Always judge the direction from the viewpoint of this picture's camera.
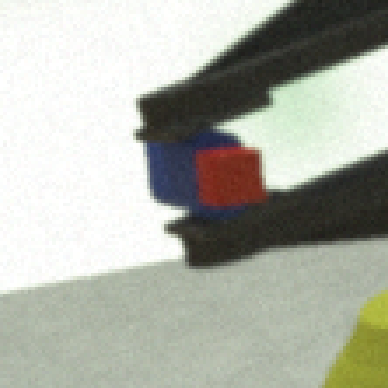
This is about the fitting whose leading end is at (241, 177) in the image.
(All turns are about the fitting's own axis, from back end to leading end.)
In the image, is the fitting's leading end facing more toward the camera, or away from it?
toward

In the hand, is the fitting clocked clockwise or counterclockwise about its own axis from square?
clockwise
